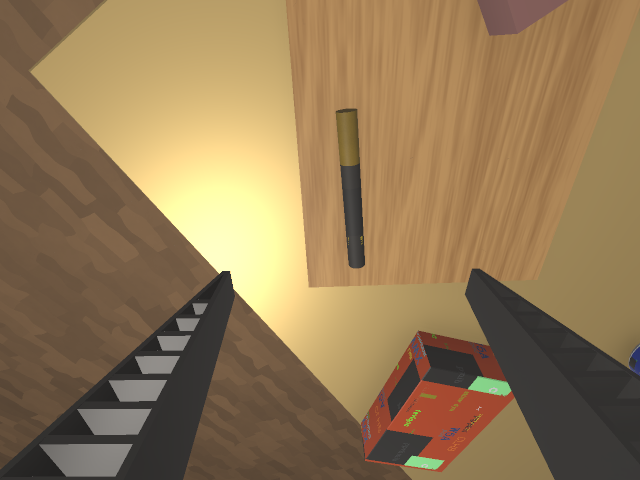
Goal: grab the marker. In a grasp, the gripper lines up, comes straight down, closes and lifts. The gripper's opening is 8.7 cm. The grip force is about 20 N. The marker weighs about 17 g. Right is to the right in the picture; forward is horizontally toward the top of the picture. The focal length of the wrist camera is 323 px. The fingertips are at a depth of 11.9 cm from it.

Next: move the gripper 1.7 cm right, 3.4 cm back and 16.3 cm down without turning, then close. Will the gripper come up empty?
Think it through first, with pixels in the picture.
Open fingertips: (302, 195) and (404, 194)
Their height above the table: 0.7 cm
Way in: clear.
The fingers overlap it by 0.9 cm from their tips.
Width at the pads: 1.6 cm
Once gripped, the pads press on it head-on.
Weight: about 17 g
Center of mass: (352, 196), 0.1 cm horizontally from the middle of where it's gripped
The pads can hold that.
Answer: No.
